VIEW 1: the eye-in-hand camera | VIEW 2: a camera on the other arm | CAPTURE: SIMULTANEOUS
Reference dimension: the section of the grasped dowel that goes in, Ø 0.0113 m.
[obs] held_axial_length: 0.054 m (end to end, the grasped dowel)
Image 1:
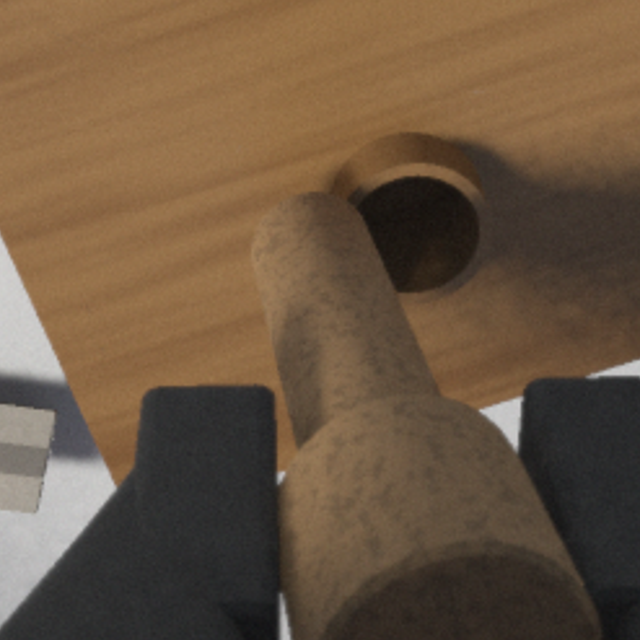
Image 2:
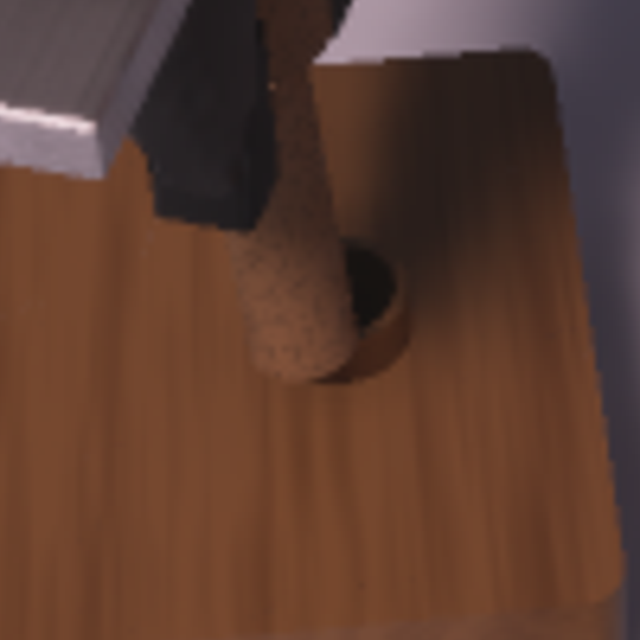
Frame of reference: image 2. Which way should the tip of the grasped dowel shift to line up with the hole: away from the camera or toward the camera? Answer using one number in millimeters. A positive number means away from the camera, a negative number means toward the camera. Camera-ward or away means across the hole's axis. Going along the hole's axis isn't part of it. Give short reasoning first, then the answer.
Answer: Image 2: tip at (304, 343), hole at (335, 288)
Image 1: tip at (310, 247), hole at (413, 235)
Let g be the gap along the axis, d the offset away from image 2's camera, and s the offset to the right in image 2
s ≈ -4.1 mm
In image 2 it looks -5.3 mm out along the axis: 0.67 g + 0.74 d + 0.01 s = -5.3
In image 1 it looks -9.8 mm across the axis (right is positive): 0.99 d + 0.15 s = -9.8
Solving: g = 2.4 mm, d = -9.3 mm
Answer: 9.3
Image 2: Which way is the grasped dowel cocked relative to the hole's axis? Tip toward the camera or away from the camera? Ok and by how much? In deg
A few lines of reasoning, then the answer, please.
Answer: If it were straight, the grasped dowel would be seen about 41° from end-on
It's seen about 49° from end-on
Its rear end leans 49 - 41 = 8° away from the camera, so its tip points toward the camera
Answer: 8° toward
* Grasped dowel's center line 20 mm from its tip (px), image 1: (348, 358)
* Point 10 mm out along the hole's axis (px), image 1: (426, 293)
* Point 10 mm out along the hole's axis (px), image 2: (328, 224)
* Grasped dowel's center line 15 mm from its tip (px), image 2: (282, 233)
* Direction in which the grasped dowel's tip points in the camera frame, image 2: [0.09, 0.76, 0.65]
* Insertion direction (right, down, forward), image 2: [0.02, 0.67, 0.74]
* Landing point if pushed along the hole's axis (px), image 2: (306, 358)
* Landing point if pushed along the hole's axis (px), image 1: (309, 234)
